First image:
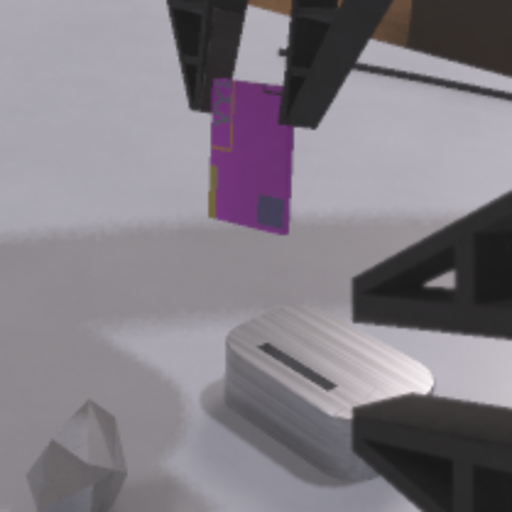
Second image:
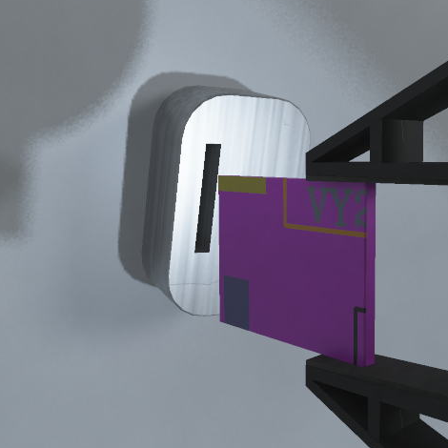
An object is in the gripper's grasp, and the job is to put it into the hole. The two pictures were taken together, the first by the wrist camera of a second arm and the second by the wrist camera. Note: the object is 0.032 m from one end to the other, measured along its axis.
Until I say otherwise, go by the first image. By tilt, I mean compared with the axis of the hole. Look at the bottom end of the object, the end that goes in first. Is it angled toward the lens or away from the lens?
toward
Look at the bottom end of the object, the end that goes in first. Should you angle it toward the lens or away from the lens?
away
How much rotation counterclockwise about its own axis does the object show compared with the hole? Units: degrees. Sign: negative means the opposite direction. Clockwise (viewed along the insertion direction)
2
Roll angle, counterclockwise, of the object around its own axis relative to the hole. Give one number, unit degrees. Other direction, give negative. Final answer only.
2
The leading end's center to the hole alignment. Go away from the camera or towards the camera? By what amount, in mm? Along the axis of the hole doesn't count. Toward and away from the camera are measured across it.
away, 10.4 mm
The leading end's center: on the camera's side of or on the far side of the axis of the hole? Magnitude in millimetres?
camera's side, 10.4 mm
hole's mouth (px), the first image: (296, 366)
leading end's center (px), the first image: (247, 226)
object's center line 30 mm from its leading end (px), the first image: (253, 91)
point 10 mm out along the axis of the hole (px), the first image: (299, 331)
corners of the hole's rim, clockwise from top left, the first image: (256, 347), (267, 342), (338, 386), (327, 391)
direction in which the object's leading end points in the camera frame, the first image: [-0.05, 0.97, 0.22]
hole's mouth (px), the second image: (207, 199)
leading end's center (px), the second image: (223, 248)
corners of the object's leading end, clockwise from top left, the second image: (217, 175), (228, 175), (229, 319), (219, 321)
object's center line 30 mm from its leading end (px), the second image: (359, 272)
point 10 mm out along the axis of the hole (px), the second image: (226, 210)
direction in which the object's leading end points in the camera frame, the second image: [-0.63, -0.06, 0.78]
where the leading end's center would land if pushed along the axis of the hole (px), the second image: (137, 188)
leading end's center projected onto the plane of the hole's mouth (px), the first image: (239, 386)
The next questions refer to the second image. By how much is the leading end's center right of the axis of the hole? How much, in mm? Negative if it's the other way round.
-16.6
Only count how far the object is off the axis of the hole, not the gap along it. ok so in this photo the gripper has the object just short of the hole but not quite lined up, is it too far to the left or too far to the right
too far to the left
